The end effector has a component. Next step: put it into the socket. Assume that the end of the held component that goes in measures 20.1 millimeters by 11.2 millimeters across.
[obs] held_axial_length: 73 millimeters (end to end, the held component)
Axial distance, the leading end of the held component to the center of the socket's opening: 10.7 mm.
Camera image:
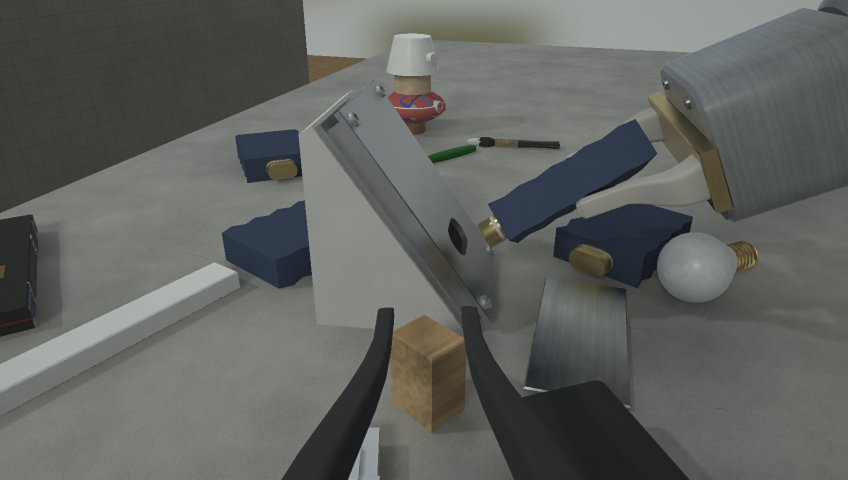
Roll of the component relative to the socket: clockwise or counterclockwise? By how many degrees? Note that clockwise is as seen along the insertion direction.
Clockwise, 26.1°
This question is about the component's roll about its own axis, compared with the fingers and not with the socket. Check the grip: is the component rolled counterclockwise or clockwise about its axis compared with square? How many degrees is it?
Clockwise, 26.3°
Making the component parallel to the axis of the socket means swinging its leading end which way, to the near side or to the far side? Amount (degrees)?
Far side, 10.0°
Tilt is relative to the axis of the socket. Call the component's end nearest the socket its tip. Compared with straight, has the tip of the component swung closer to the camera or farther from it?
closer
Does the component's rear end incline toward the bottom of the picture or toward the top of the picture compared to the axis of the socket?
Up
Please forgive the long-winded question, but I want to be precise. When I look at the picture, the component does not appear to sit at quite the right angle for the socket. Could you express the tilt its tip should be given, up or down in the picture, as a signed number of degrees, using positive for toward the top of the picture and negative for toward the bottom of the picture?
+1.8°
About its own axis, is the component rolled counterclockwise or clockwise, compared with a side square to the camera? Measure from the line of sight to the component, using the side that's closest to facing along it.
Clockwise
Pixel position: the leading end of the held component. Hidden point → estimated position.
[485, 235]
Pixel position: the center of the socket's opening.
[458, 236]
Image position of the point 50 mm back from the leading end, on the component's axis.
[588, 176]
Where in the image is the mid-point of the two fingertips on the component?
[571, 185]
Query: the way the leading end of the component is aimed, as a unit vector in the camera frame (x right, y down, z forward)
[-0.85, 0.50, 0.17]
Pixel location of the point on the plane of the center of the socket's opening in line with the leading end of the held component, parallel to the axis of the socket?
[464, 247]
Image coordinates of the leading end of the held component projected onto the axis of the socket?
[478, 224]
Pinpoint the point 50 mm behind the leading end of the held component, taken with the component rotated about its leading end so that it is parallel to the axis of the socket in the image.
[590, 179]
